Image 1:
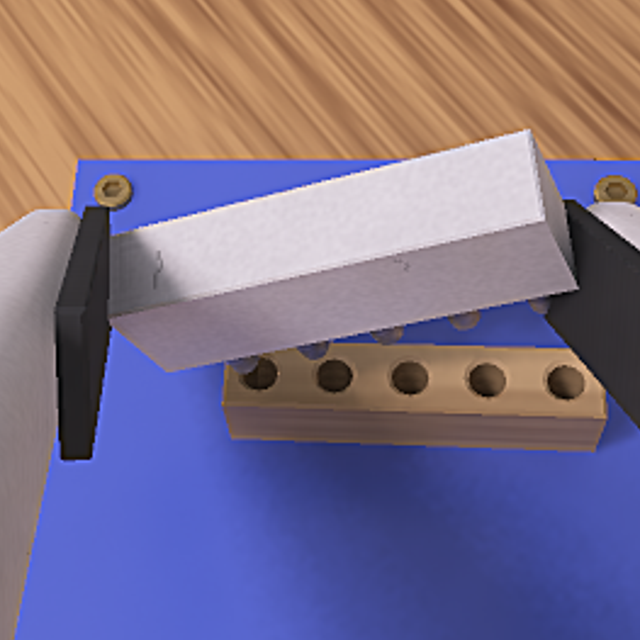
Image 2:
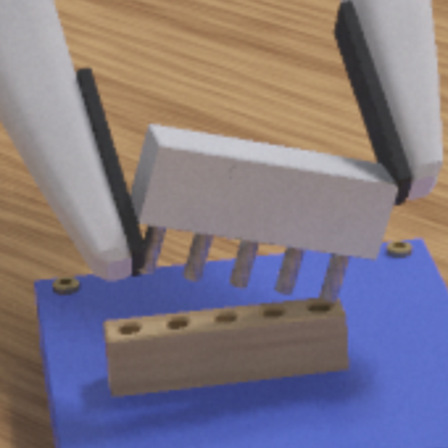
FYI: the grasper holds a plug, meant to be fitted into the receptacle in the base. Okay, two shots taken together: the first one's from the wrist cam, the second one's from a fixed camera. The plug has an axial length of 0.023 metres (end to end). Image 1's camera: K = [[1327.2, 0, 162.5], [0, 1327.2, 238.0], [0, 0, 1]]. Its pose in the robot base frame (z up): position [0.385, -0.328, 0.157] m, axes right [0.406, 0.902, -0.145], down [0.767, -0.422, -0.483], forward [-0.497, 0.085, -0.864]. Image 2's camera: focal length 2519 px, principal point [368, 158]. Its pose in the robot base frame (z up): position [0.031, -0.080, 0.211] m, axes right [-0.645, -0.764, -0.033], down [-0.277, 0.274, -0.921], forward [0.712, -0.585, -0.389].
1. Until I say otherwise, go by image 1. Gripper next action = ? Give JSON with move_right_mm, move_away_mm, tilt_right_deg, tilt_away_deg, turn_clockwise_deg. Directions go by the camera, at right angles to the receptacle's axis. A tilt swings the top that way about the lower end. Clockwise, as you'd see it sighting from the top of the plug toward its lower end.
{"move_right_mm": 2.3, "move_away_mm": -2.0, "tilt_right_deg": 18, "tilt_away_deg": 1, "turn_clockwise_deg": 5}
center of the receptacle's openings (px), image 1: [410, 376]
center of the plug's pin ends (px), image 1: [388, 331]
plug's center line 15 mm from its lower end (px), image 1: [338, 268]
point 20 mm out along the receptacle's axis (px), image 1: [413, 291]
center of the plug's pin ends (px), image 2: [237, 284]
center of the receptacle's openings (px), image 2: [224, 316]
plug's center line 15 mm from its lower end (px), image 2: [261, 201]
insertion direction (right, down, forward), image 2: [0.03, 0.92, 0.39]
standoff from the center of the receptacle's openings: 7 mm
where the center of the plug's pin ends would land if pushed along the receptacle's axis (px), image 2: [240, 320]
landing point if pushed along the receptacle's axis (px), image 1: [388, 357]

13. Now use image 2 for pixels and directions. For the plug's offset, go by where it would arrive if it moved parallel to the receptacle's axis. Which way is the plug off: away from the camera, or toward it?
toward

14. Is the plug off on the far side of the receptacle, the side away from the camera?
No

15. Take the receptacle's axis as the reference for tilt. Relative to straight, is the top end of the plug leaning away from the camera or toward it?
It leans 3 degrees away from the camera.
